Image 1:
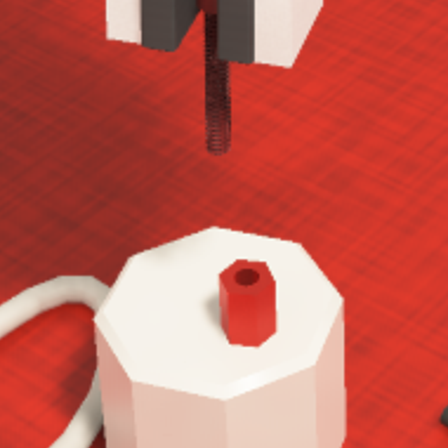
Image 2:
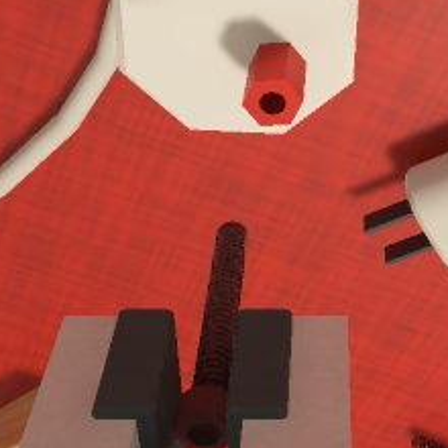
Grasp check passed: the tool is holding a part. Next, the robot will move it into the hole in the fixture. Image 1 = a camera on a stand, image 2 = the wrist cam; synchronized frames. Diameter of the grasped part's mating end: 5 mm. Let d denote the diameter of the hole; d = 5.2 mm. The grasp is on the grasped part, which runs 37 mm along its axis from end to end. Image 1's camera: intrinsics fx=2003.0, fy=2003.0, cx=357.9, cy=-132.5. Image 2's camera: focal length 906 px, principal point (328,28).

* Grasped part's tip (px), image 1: (218,148)
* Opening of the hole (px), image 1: (246,277)
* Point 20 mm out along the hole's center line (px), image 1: (242,199)
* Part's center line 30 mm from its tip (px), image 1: (216,17)
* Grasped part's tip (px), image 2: (232,232)
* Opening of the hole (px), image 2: (272,103)
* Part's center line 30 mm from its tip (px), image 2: (210,386)
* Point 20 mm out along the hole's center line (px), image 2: (263,170)
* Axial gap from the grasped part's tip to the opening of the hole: 3.34 cm
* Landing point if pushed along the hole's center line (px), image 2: (252,111)
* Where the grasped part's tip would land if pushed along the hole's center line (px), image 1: (225,280)
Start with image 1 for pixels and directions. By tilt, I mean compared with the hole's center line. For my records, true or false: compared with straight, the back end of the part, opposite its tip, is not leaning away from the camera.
False
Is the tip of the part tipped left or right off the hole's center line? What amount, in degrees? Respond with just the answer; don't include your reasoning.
Left, 2 deg
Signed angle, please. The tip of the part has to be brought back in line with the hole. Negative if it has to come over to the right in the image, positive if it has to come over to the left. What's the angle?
-2°
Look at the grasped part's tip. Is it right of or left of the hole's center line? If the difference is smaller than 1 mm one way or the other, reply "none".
Left
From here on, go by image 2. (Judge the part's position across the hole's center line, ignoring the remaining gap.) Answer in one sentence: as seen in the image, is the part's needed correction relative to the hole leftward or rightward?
Its needed correction is rightward.
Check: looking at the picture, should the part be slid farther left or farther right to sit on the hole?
Farther right
